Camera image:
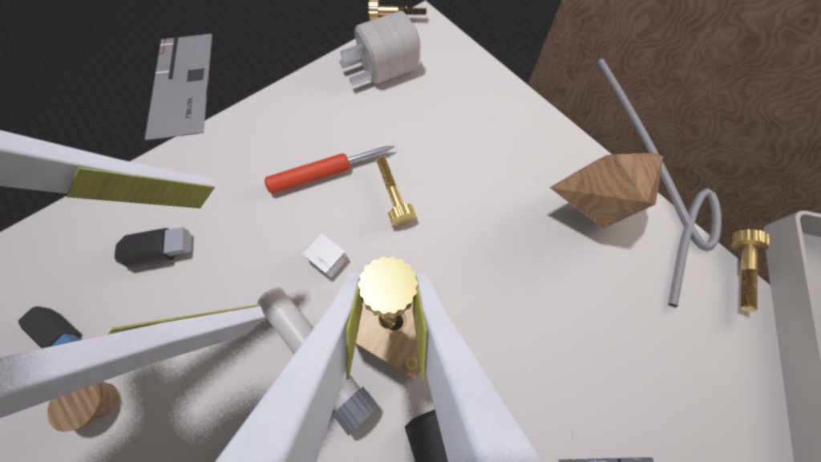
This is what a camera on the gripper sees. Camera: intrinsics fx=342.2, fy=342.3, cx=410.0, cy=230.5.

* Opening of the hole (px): (394, 321)
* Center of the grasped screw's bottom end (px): (387, 320)
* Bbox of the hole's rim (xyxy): [385, 311, 403, 330]
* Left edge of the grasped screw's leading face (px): (378, 320)
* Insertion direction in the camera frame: [0.00, 0.38, 0.93]

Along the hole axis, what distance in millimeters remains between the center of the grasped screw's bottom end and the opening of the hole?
Can't tell exactly from nearly end-on: probably 9 to 28 mm. A side view would help.
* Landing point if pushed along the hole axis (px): (389, 325)
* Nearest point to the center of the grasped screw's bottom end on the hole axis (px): (392, 315)

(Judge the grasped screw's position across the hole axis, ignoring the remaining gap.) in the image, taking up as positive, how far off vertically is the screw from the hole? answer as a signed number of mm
-2.2 mm

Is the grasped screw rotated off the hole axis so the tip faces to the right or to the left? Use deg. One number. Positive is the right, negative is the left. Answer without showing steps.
-4

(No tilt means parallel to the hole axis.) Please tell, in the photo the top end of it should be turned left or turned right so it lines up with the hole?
left

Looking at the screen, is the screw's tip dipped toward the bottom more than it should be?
Yes
